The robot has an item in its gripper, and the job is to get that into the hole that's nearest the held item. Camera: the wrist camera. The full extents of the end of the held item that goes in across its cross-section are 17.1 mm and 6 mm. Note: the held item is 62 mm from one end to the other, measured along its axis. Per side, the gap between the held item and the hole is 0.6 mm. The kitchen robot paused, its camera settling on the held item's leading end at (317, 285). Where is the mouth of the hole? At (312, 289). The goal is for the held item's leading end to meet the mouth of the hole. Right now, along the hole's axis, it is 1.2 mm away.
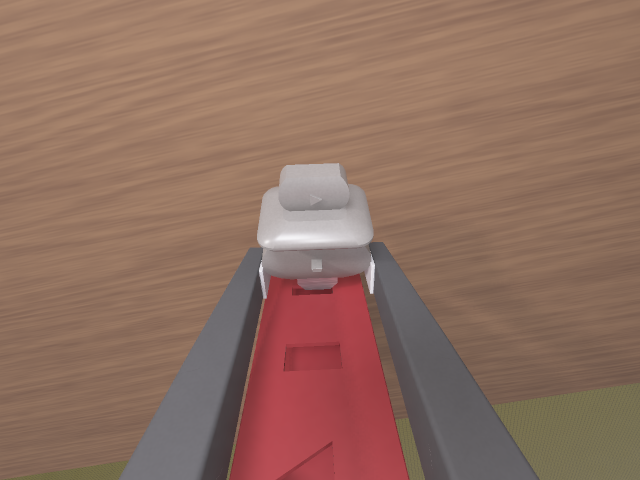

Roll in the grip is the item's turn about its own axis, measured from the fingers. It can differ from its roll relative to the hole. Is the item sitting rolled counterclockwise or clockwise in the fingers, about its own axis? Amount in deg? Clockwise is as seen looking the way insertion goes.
0°
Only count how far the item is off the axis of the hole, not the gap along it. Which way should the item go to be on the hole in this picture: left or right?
left
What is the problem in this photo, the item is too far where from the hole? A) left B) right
B
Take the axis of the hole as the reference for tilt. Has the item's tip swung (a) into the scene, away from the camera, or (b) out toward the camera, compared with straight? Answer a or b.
a
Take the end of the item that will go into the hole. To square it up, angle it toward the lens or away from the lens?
Toward the lens
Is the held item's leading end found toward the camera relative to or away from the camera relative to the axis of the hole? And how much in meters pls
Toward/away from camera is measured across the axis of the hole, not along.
Away, 0.001 m
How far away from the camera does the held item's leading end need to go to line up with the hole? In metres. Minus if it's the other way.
-0.001
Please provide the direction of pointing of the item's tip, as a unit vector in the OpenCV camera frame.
[0.02, 0.69, 0.72]
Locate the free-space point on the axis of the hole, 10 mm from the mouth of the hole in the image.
(311, 271)
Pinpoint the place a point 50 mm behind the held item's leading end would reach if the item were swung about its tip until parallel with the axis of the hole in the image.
(312, 178)
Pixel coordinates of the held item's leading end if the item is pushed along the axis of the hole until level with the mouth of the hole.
(317, 288)
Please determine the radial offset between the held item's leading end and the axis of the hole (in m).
0.003 m
